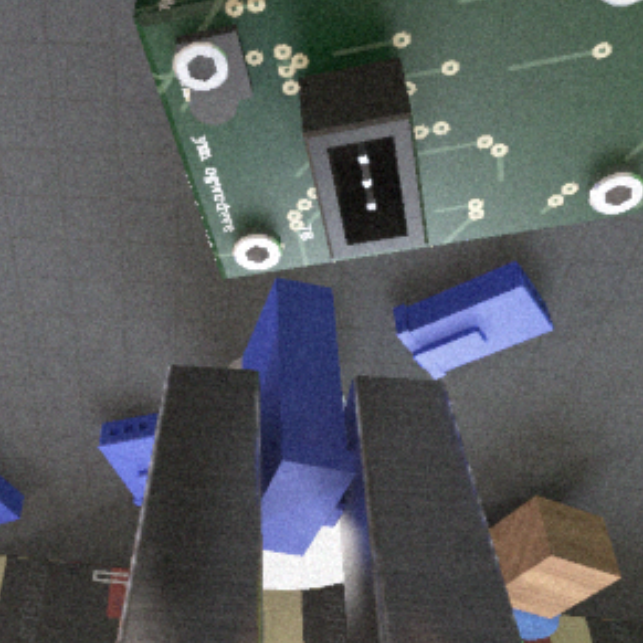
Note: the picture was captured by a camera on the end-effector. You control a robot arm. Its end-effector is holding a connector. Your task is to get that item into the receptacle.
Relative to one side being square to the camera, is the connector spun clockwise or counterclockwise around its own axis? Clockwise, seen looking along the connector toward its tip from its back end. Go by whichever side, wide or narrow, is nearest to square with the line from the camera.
clockwise
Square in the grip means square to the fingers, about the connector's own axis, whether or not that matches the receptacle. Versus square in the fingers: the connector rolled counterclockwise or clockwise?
clockwise
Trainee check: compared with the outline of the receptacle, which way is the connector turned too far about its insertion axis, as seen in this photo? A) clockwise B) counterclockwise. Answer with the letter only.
A
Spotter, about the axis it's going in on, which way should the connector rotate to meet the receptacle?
Counterclockwise
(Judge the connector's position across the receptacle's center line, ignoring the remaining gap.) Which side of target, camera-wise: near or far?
Far.
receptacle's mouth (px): (369, 193)
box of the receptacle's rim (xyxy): [326, 135, 408, 245]
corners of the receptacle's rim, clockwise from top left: (326, 147), (393, 135), (408, 235), (346, 245)
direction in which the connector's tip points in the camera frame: [0.05, -0.70, 0.71]
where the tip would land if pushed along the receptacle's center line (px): (283, 269)
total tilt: 0 degrees
